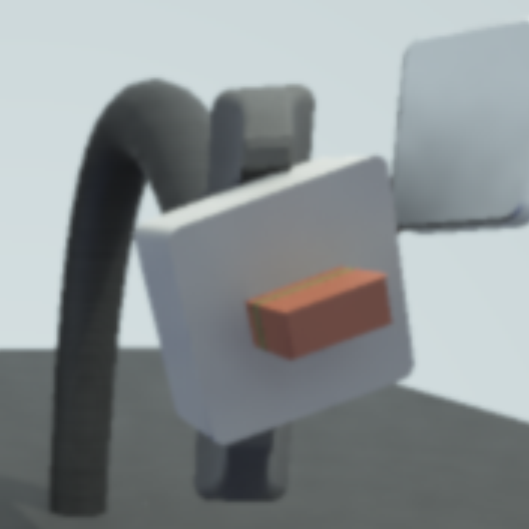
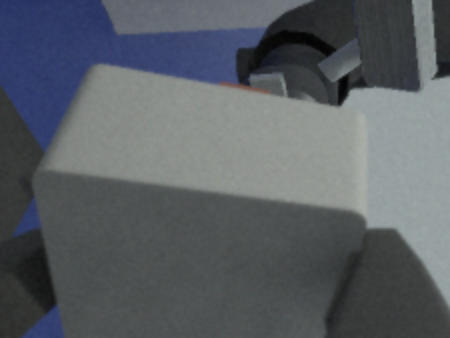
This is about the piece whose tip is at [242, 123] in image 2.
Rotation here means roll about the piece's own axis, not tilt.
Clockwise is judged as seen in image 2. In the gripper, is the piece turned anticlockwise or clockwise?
Clockwise
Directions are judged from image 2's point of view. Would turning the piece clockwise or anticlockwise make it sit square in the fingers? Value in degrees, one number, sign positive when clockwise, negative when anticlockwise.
-18.6
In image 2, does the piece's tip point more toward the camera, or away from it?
Away
